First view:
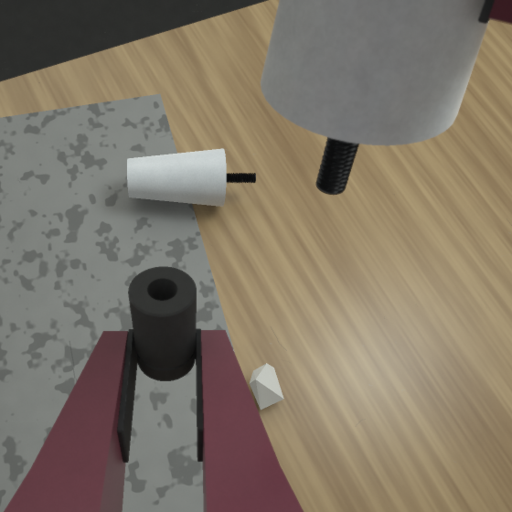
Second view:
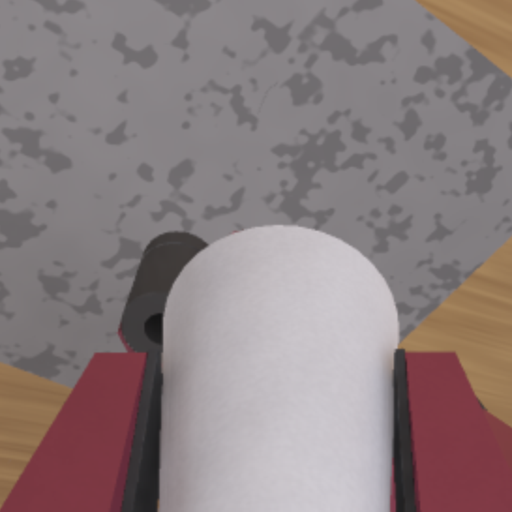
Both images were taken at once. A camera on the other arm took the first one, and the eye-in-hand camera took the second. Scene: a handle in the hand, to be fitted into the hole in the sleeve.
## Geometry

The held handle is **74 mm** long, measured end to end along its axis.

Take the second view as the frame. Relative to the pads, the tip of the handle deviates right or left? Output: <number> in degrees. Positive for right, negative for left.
-1
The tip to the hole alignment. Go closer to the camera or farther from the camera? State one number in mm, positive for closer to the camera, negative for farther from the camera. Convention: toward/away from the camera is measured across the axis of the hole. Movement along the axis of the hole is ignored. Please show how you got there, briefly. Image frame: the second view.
The second view: tip at (284, 270), hole at (162, 329)
The first view: tip at (330, 186), hole at (162, 289)
Let g be the gap along the axis, d the offset away from the second view's camera, and s the offset to the right in the second view
s ≈ 18.0 mm
In the second view it looks -13.5 mm out along the axis: 0.52 g + 0.85 d - 0.07 s = -13.5
In the first view it looks 18.3 mm out along the axis: 0.68 g - 0.44 d - 0.59 s = 18.3
Solving: g = 23.8 mm, d = -29.0 mm
Final answer: -29.0
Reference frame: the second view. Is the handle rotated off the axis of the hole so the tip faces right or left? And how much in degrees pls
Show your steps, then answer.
Tip at (284, 270)
50 mm back along its center line: (277, 469)
If it were straight, that would be at (267, 471)
The difference has a component of 8.5 px right
At about 8.8 px/mm, that's 8.5 / 8.8 = 1.0 mm
Its rear end leans asin(1.0 / 50) = 1° that way, so its tip points left
Final answer: 1 degree left
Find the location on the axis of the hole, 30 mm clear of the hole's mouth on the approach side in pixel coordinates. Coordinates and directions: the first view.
(155, 174)
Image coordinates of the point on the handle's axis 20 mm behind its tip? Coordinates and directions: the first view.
(359, 84)
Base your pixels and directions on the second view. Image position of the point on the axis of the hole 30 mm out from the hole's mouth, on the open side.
(137, 423)
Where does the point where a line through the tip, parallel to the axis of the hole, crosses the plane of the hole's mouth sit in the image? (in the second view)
(289, 207)
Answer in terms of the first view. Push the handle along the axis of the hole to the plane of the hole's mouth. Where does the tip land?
(308, 272)
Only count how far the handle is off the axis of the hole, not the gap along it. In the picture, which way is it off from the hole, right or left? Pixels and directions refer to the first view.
right
